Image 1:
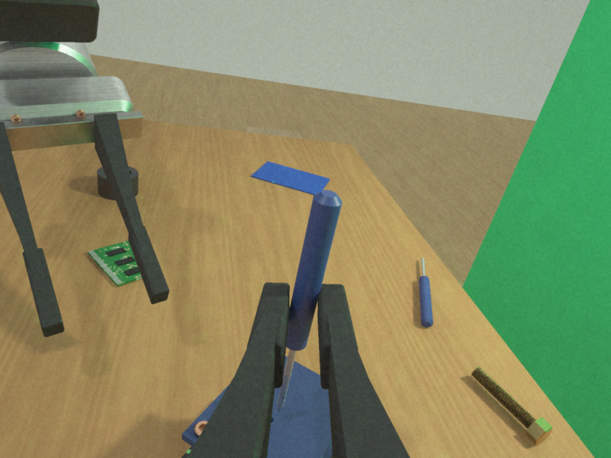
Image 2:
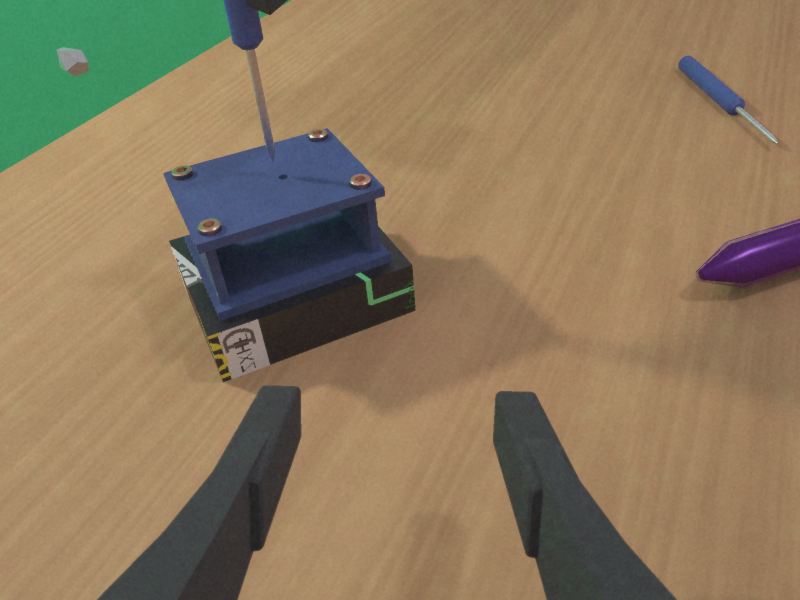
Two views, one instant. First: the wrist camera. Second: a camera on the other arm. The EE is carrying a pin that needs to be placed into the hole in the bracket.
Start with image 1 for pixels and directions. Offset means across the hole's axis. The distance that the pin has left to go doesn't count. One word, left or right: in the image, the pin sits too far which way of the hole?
right
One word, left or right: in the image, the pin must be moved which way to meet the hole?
left
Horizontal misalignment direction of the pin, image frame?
right
